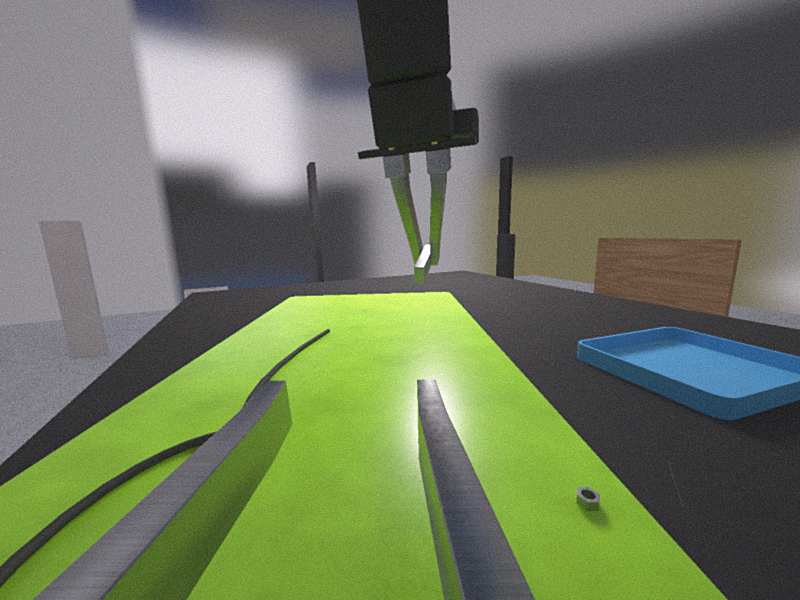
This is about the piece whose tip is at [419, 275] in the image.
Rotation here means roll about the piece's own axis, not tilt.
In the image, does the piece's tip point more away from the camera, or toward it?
Toward
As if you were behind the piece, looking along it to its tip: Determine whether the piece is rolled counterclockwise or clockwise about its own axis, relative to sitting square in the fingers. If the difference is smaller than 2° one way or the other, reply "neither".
Counterclockwise
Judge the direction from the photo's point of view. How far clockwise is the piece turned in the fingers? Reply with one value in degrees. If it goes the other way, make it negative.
6
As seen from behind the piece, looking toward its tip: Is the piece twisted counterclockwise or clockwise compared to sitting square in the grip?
Counterclockwise
